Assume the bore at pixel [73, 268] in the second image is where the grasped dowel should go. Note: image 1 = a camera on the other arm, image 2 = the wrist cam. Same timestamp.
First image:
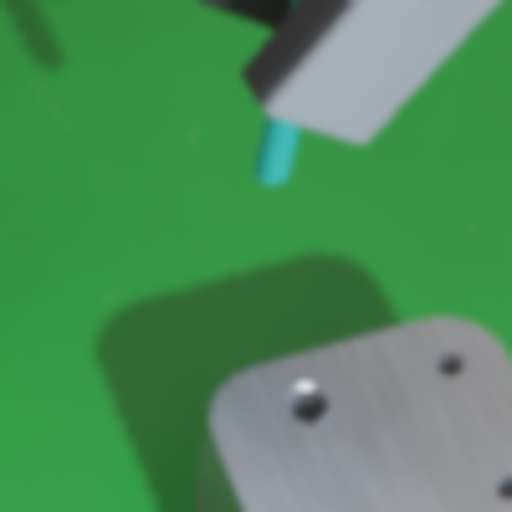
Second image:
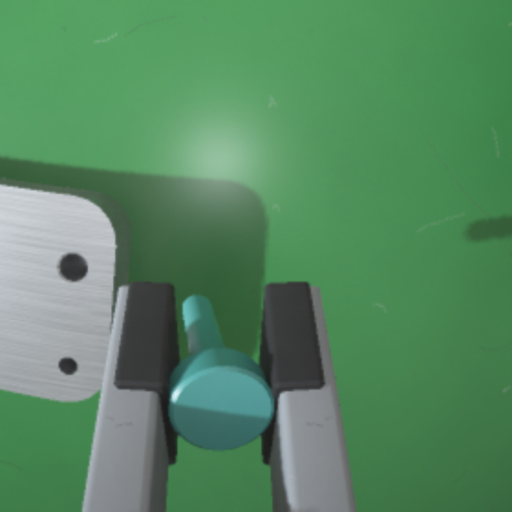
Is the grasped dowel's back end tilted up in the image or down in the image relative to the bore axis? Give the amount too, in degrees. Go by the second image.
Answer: 6 deg down
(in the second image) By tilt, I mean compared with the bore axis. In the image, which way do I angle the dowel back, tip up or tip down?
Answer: Tip down
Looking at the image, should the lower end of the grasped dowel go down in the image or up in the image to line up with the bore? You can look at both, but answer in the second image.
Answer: up
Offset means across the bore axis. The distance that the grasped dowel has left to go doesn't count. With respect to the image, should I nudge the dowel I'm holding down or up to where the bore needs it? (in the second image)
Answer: up
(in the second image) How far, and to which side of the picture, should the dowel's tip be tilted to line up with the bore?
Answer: 6° to the right
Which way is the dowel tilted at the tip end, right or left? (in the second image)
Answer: Left
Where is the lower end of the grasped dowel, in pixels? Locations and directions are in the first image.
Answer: x=270, y=174
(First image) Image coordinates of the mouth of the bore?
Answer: x=309, y=403
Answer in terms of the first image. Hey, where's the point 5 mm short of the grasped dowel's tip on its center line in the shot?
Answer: x=276, y=148
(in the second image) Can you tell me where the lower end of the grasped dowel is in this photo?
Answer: x=196, y=306
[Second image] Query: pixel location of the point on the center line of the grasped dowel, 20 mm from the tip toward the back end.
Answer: x=206, y=347
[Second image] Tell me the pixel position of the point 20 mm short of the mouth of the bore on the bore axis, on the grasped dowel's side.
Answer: x=48, y=284
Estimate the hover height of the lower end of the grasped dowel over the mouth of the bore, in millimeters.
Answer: 21.2
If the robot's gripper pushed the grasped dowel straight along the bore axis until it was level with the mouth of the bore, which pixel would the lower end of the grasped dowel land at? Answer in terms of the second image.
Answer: x=200, y=284
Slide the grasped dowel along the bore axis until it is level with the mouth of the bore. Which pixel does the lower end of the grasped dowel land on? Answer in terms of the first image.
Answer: x=250, y=264
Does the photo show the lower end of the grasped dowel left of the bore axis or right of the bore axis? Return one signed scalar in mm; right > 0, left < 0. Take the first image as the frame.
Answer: -14.9
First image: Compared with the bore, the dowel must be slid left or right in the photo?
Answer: Right
